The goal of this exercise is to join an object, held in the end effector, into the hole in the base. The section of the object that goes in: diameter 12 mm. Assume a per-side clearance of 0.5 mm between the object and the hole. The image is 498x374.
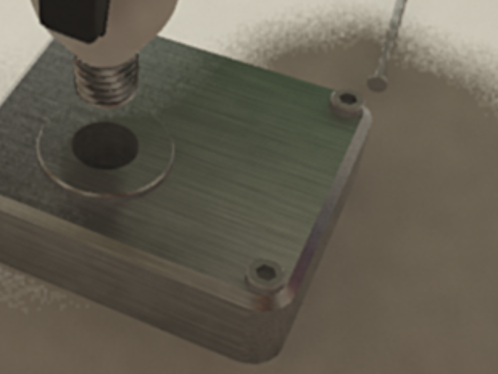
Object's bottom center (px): (106, 86)
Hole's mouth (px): (105, 145)
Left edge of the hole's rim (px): (71, 143)
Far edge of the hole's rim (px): (106, 121)
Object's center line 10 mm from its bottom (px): (105, 49)
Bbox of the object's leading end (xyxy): [75, 63, 137, 110]
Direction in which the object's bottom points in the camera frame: [0.09, 0.64, 0.76]
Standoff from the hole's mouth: 12.8 mm
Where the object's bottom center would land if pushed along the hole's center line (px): (104, 136)
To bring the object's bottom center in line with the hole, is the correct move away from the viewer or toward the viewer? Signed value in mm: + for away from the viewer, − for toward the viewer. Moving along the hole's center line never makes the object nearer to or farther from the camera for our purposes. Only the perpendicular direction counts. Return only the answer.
-2.4
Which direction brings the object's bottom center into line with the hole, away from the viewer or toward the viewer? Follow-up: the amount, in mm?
2.4 mm toward
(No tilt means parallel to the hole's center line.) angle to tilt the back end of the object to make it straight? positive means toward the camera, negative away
-7°
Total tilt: 8°
